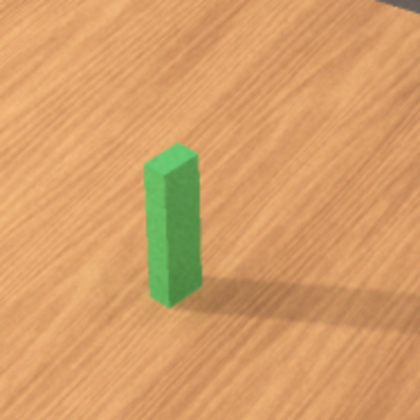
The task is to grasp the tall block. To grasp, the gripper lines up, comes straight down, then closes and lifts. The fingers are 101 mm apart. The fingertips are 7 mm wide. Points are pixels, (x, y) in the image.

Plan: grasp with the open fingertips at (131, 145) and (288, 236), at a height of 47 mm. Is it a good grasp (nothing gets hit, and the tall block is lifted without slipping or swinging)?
No.
